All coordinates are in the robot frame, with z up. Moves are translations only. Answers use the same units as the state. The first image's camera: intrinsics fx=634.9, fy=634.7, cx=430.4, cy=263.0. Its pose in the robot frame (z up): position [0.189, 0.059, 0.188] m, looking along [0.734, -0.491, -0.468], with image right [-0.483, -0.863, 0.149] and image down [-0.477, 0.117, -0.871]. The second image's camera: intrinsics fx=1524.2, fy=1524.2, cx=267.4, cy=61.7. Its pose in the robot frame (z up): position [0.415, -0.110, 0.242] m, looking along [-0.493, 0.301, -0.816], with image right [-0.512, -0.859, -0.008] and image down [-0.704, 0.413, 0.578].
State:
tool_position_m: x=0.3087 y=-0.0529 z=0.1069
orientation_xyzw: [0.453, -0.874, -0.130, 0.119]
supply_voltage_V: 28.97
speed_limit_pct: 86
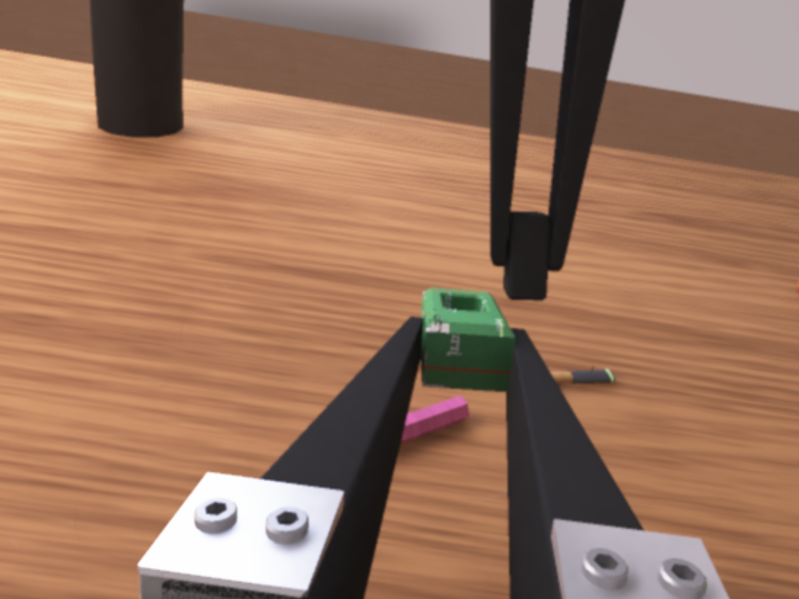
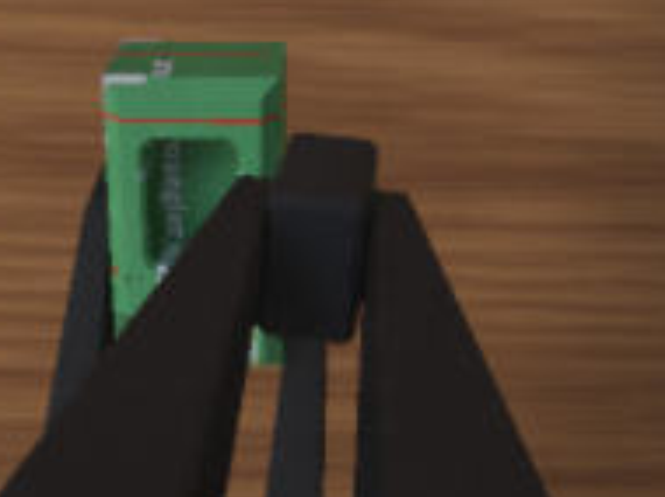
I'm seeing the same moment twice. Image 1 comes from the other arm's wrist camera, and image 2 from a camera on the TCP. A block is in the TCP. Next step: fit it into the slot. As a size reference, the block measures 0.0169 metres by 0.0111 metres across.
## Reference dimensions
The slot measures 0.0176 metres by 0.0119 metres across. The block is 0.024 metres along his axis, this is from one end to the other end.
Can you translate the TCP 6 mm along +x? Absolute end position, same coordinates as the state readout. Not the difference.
x=0.3147 y=-0.0529 z=0.1069
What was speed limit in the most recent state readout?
86%
